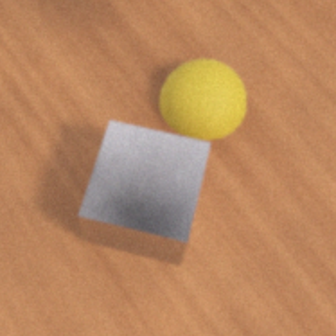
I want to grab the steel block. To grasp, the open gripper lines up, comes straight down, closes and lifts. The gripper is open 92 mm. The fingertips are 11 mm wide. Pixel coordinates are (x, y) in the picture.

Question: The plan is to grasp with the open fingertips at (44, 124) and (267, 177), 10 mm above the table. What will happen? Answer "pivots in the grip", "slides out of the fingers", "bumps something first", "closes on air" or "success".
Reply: success
